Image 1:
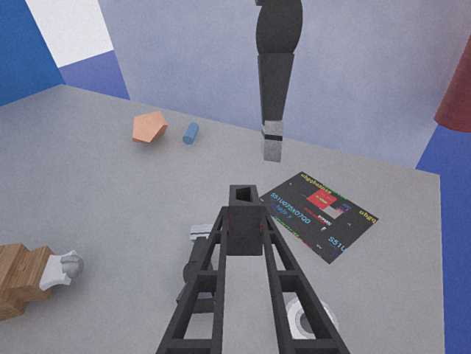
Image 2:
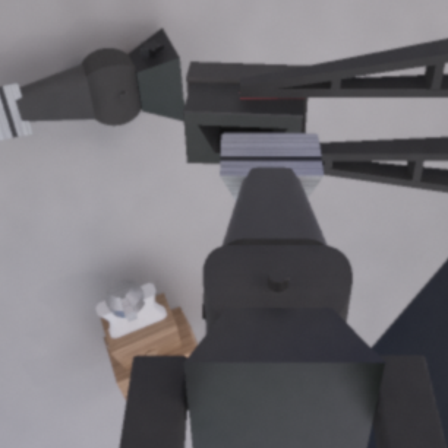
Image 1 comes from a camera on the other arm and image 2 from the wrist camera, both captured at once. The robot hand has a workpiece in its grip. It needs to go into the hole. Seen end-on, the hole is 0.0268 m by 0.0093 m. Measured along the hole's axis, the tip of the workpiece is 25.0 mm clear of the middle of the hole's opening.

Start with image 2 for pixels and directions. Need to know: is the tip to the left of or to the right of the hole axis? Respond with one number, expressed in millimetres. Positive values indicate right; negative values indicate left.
7.6
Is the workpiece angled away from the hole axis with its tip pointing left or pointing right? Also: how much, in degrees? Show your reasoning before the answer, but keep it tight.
Tip at x=269, y=146
50 mm back along its center line: x=274, y=271
If it were straight, that would be at x=257, y=272
The difference has a component of 17.3 px right
At about 4.73 px/mm, that's 17.3 / 4.73 = 3.7 mm
Its back end leans asin(3.7 / 50) = 4° that way, so its tip points left
Answer: 4 deg left
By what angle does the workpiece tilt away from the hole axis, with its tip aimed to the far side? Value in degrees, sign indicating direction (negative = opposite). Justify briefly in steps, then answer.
Tip at x=269, y=146
50 mm back along its center line: x=274, y=271
If it were straight, that would be at x=257, y=272
The difference has a component of 2.5 px to the near side
At about 3.6 px/mm, that's 2.5 / 3.6 = 0.7 mm
Its back end leans asin(0.7 / 50) = 1° that way, so its tip points to the far side
Answer: 1
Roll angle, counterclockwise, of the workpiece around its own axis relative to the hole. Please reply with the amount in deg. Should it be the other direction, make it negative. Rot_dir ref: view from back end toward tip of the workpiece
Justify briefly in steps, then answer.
Across its tip, its midline runs from x=226, y=146 to x=312, y=146
Matched to the hole, that would run from x=226, y=146 to x=312, y=146
So it's rolled about 0°
Answer: 0
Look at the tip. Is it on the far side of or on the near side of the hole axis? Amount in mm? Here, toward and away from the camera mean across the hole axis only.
14.1 mm to the near side
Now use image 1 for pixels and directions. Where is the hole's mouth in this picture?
x=243, y=194
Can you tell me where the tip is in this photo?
x=269, y=156
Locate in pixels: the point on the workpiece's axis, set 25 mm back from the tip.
x=272, y=107
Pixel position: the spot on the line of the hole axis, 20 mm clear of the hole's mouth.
x=244, y=161
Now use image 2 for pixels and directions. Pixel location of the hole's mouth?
x=242, y=140
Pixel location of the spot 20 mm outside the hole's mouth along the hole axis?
x=237, y=178
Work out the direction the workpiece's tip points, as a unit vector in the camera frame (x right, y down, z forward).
[0.00, -0.73, 0.68]
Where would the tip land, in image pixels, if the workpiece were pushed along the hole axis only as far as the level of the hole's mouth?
x=274, y=100
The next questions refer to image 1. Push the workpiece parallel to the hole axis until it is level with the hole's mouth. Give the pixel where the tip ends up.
x=267, y=199
